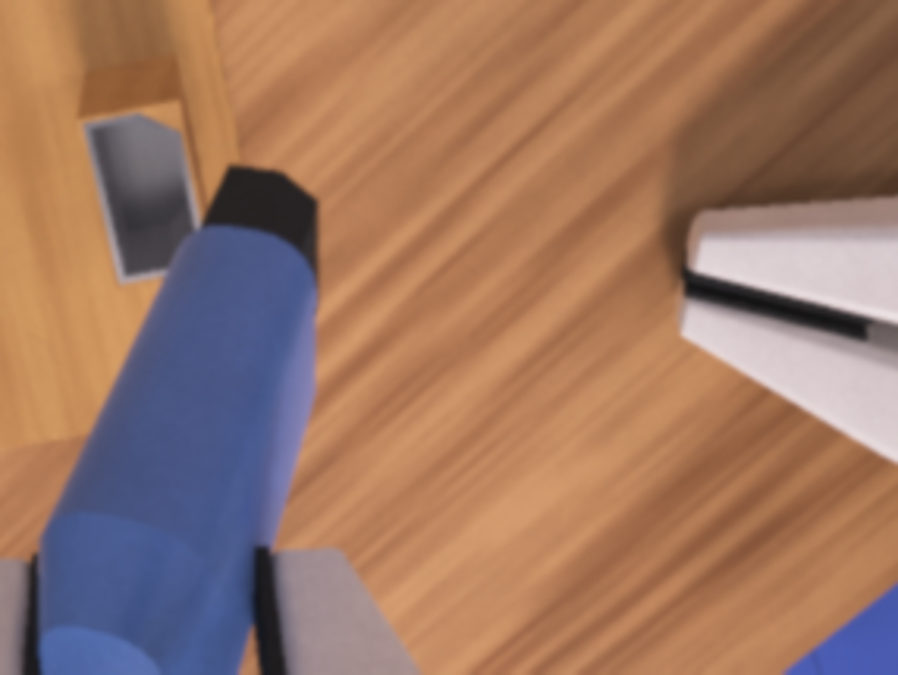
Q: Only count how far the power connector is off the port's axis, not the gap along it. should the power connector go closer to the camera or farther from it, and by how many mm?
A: farther from the camera, 2.4 mm
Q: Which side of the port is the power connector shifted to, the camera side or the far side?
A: The camera side, 2.4 mm.
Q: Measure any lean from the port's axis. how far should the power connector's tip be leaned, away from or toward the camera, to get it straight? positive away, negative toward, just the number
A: +9°
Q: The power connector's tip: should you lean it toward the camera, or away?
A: away
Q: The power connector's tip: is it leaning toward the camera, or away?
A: toward
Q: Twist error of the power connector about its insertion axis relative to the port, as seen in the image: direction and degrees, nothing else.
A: clockwise 10°
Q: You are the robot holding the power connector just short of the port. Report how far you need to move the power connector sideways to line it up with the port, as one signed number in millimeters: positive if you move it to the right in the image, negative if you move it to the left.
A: -14.4 mm
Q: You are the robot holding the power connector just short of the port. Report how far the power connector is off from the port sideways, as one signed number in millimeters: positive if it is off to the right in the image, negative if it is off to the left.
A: +14.4 mm
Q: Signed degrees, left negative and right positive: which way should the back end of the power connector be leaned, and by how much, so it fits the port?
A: +19°
